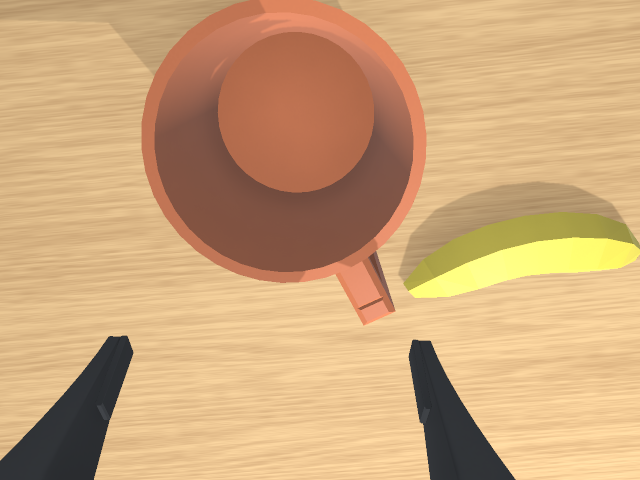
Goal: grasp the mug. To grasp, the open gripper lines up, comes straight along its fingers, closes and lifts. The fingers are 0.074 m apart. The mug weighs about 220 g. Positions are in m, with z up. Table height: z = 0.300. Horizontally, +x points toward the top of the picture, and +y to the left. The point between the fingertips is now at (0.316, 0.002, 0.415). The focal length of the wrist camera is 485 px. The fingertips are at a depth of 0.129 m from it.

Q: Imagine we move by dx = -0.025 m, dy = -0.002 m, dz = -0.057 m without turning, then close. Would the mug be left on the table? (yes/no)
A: yes
